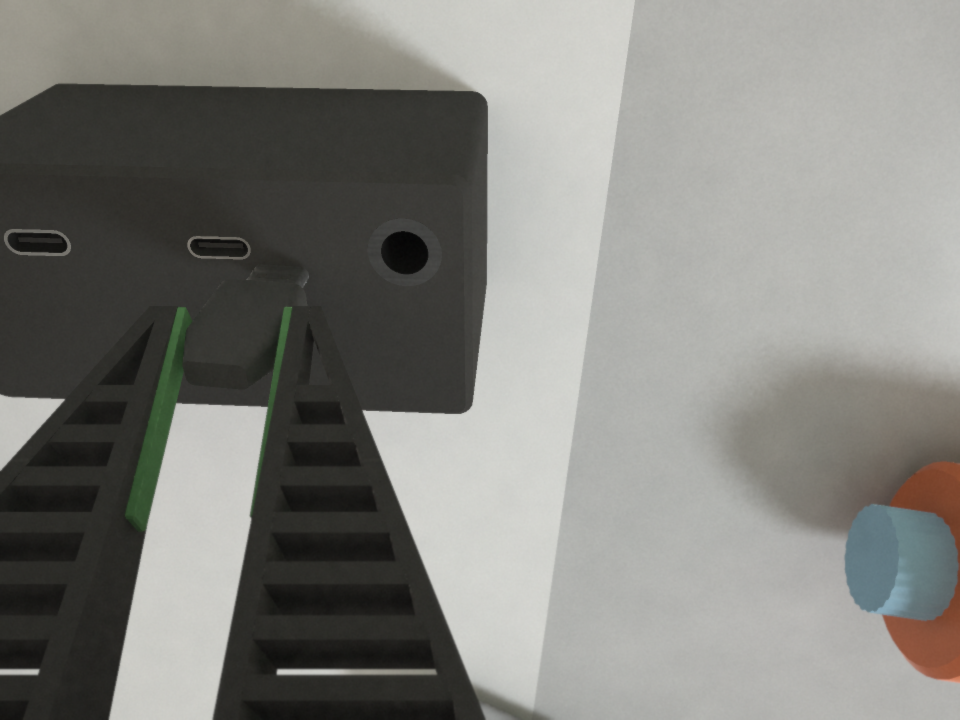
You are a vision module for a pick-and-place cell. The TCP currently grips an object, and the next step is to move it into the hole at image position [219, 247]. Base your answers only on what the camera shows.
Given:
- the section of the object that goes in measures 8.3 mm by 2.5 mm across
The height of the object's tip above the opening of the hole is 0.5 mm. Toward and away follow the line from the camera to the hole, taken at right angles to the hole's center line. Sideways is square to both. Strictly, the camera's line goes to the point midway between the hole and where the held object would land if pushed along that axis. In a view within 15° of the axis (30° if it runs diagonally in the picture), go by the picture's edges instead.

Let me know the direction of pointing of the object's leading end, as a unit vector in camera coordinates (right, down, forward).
[0.14, -0.59, 0.79]

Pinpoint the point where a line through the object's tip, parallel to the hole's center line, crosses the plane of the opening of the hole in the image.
[283, 270]

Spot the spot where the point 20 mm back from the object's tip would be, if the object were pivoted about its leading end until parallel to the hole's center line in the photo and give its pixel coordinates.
[241, 344]

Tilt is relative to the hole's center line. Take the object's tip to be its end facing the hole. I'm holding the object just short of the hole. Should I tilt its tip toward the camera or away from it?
Away from the camera.

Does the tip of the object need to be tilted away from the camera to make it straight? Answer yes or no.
yes

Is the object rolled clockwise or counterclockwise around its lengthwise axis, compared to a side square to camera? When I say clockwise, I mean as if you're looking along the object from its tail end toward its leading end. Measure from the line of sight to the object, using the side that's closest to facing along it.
Counterclockwise

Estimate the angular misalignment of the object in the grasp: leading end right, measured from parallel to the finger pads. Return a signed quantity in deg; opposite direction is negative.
8.3
